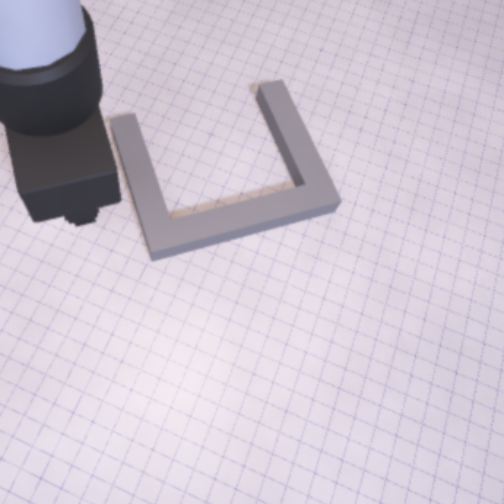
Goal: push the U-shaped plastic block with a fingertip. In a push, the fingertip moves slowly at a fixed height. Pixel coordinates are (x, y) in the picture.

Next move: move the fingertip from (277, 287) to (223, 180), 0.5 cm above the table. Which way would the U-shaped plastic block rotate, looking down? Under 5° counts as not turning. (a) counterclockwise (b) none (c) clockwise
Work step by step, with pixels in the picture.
In the picture, it goes mostly up.
The center of mass is at (227, 180).
The push's line passes through the center of mass.
Pushing up, through the center of mass, slides it with almost no turn.
Answer: b
